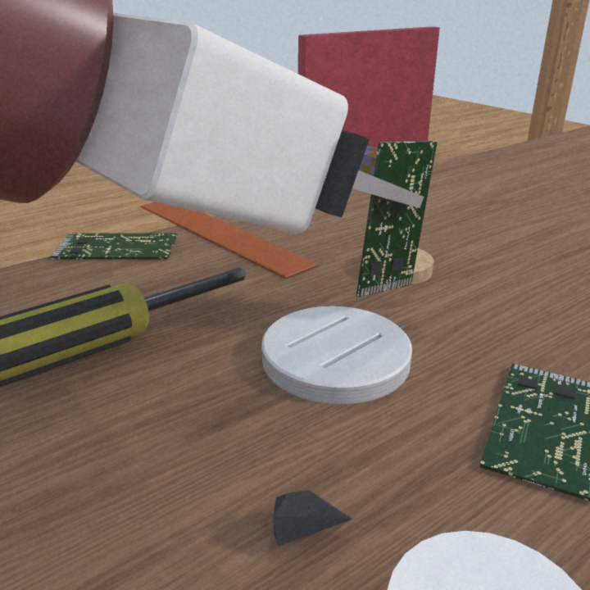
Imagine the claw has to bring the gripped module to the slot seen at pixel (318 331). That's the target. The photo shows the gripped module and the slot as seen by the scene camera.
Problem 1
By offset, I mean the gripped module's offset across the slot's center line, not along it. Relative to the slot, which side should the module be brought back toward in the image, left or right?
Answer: Left
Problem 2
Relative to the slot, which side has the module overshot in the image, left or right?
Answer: Right
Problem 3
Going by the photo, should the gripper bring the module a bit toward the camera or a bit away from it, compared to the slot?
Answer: A bit toward the camera, 22.7 mm.
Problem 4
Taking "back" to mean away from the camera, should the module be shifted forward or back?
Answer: forward
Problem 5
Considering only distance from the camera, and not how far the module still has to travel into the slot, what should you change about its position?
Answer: Move it closer to the camera
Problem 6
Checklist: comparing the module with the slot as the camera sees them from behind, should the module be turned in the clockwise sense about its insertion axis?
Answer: No
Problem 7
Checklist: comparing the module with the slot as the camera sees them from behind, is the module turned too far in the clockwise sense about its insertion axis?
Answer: Yes
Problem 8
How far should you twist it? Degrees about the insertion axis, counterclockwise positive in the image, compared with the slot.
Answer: +4
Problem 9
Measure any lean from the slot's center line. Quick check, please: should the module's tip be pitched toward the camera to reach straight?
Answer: No
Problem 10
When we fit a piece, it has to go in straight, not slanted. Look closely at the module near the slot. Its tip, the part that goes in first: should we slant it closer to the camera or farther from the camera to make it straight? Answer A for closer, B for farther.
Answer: B
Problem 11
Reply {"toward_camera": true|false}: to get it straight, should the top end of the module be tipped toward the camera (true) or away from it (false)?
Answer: {"toward_camera": true}
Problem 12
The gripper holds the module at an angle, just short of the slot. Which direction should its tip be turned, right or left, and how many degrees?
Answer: Right, 5 degrees
